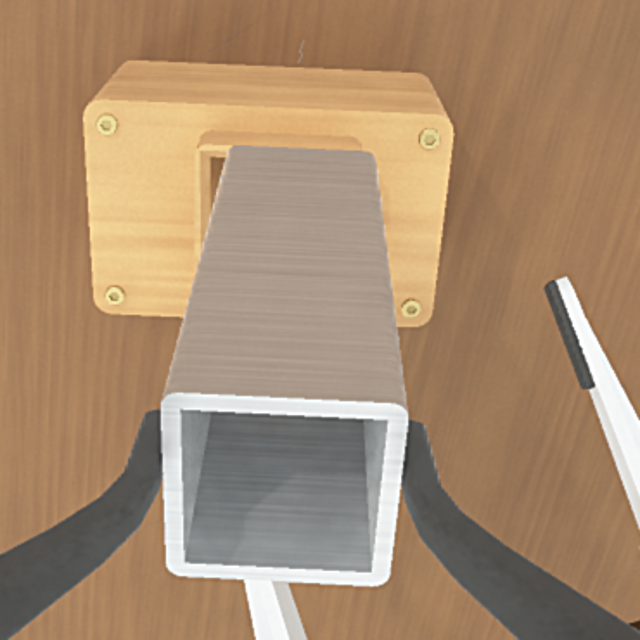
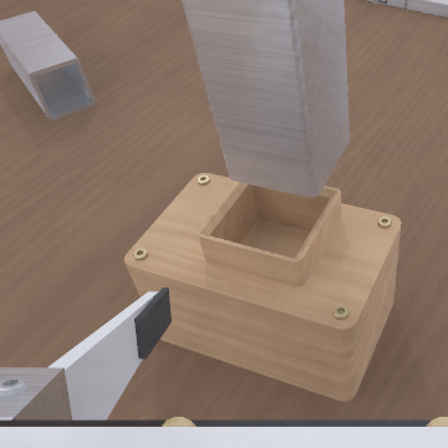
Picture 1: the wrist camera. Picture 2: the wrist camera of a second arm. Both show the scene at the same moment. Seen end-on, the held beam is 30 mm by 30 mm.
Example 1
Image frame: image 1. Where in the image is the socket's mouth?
[276, 228]

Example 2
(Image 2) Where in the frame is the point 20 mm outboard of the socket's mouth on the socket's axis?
[263, 161]

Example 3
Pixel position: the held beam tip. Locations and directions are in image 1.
[298, 217]

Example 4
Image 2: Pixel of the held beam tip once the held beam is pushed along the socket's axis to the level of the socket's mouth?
[294, 198]

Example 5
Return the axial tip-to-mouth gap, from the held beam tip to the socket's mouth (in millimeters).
16.3 mm

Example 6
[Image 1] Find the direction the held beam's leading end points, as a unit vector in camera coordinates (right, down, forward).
[0.03, -0.50, 0.87]

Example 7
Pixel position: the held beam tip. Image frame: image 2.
[290, 158]

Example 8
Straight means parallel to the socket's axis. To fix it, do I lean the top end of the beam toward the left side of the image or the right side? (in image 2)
Right side

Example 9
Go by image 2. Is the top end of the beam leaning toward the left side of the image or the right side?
Left side

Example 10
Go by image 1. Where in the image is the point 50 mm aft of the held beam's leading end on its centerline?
[290, 342]

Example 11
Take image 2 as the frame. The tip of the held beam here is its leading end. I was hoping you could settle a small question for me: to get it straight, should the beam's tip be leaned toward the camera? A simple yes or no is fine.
Yes

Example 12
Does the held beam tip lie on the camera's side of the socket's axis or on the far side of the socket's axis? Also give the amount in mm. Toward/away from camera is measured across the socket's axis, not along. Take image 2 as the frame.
far side, 5.4 mm

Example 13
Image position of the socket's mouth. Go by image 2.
[270, 211]

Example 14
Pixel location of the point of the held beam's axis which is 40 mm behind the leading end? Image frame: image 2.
[271, 31]

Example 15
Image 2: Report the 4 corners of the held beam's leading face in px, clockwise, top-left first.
[268, 123], [351, 137], [316, 198], [227, 179]

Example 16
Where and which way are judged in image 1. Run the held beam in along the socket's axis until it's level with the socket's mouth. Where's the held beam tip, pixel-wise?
[299, 191]

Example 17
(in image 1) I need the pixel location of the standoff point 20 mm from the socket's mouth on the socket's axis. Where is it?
[273, 262]
